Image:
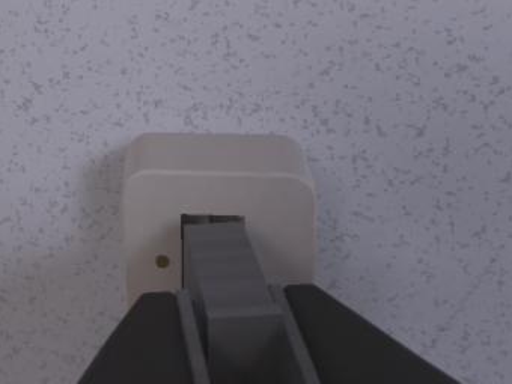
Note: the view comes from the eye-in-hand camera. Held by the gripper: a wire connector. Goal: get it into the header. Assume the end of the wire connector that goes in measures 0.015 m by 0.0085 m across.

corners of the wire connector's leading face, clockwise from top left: [183, 223], [241, 220], [240, 311], [184, 314]
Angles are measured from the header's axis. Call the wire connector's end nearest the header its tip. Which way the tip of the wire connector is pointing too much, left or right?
It points too much to the left.
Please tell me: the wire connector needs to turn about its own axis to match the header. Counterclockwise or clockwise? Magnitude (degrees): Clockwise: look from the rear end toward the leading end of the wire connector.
0°
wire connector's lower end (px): [212, 268]
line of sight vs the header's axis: 35°
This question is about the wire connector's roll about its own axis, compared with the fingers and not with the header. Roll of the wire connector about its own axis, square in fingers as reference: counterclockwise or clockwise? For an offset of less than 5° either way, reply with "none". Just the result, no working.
none
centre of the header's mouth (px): [212, 262]
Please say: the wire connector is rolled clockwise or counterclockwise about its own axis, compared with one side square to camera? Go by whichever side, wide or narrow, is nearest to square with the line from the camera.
clockwise
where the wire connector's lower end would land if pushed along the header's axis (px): [212, 261]
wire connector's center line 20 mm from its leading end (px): [244, 371]
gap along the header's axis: 1.5 mm
